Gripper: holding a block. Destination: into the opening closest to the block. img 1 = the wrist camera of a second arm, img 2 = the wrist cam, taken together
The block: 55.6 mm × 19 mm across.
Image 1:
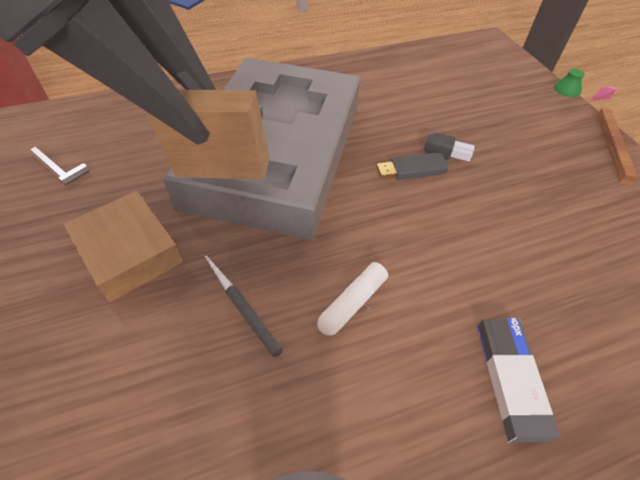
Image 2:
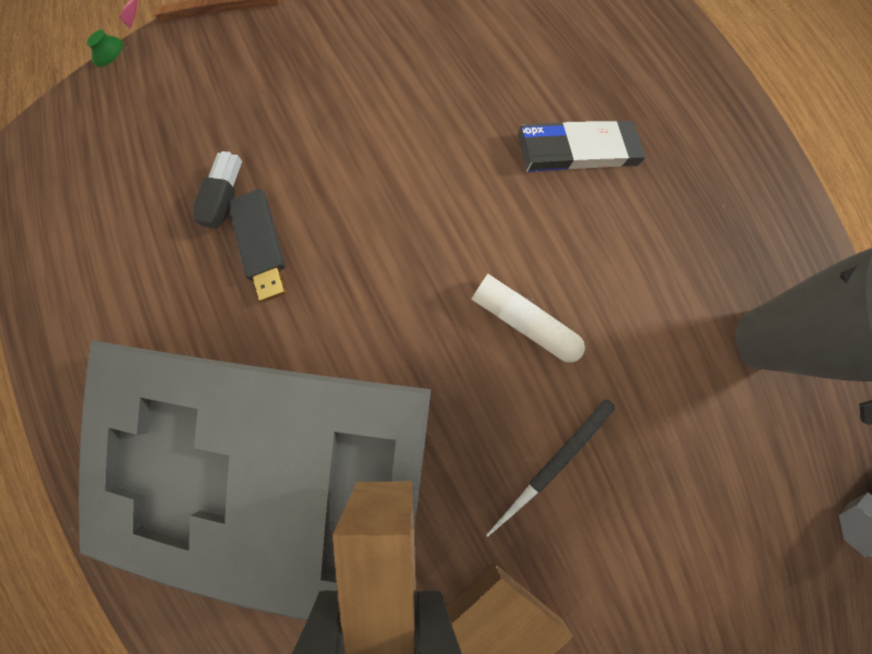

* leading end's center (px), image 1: (223, 167)
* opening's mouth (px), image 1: (249, 168)
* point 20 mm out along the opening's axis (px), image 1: (245, 144)
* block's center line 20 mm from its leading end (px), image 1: (214, 141)
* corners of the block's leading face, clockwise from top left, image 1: (184, 156), (269, 158), (264, 179), (175, 177)
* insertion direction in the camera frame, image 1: [-0.03, 0.60, 0.80]
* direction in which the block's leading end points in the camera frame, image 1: [0.07, 0.62, 0.78]
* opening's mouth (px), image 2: (356, 513)
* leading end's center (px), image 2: (387, 554)
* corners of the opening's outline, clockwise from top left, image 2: (334, 431), (396, 439), (379, 589), (320, 580)
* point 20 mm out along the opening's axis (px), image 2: (349, 528)
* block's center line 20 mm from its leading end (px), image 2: (384, 580)
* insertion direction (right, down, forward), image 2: [-0.03, 0.12, 0.99]
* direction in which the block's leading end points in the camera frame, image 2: [-0.02, 0.03, 1.00]
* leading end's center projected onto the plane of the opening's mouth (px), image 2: (389, 545)
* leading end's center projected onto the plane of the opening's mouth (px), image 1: (225, 179)

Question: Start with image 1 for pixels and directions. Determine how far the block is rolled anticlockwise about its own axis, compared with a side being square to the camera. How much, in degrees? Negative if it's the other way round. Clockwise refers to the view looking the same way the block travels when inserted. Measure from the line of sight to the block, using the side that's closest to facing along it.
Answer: -26

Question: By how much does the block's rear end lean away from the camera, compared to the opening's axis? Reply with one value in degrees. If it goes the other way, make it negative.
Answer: 2

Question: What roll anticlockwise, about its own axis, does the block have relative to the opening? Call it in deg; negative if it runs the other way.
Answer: 8

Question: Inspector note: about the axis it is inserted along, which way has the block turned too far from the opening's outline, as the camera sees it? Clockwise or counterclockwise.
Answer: counterclockwise

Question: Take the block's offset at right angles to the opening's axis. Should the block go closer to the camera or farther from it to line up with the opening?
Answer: Farther

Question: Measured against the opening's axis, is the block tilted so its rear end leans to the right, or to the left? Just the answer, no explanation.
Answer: left
